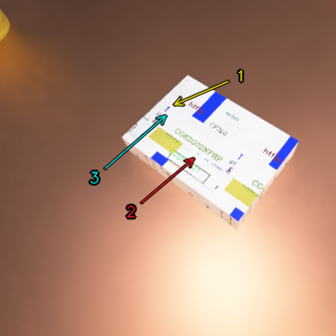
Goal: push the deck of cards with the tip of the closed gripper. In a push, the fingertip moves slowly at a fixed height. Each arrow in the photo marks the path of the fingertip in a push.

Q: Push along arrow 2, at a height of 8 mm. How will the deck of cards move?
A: It slides along with almost no turn.
